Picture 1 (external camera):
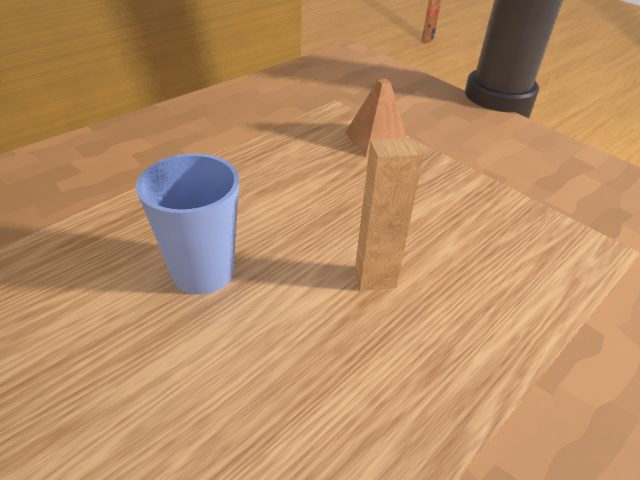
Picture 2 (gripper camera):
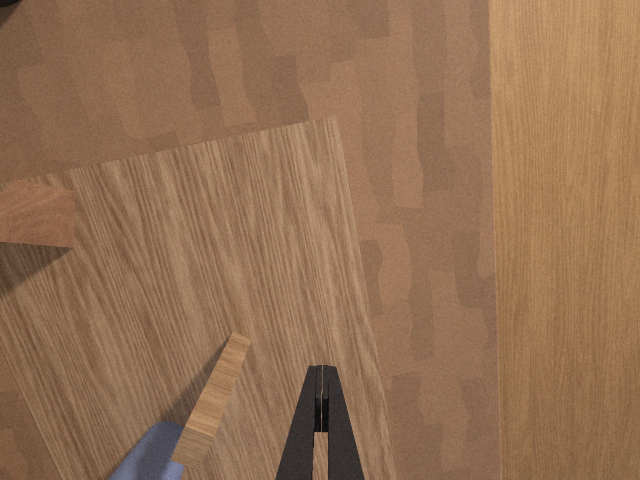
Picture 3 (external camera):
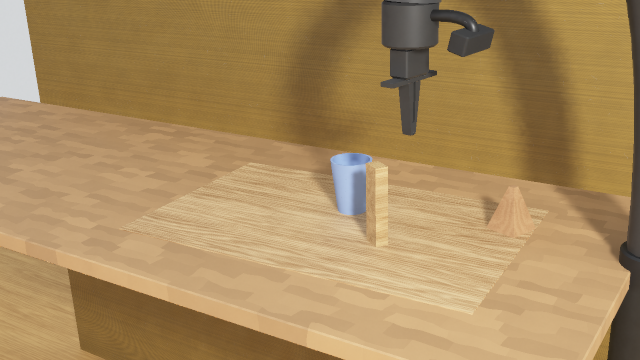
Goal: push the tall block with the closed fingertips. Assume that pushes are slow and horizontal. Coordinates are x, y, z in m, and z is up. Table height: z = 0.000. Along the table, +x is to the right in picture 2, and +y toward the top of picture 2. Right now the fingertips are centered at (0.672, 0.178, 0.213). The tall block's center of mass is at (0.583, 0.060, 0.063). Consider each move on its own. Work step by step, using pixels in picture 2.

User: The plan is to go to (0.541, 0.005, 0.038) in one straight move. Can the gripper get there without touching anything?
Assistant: Path of the gripper's tip: (322, 380) to (186, 421)
Height above the table: 0.213 m to 0.038 m
After 0.159 m, a finger hits the tall block at (202, 433).
Answer: No

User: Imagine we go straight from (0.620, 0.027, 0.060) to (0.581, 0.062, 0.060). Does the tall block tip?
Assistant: Center of mass: (218, 388)
Path: (264, 419) to (216, 384)
The push is 0.060 m up, and the edge of the base is 0.011 m past the center of mass.
Tipping takes table friction over about 0.2, and most tables have more.
Answer: Yes
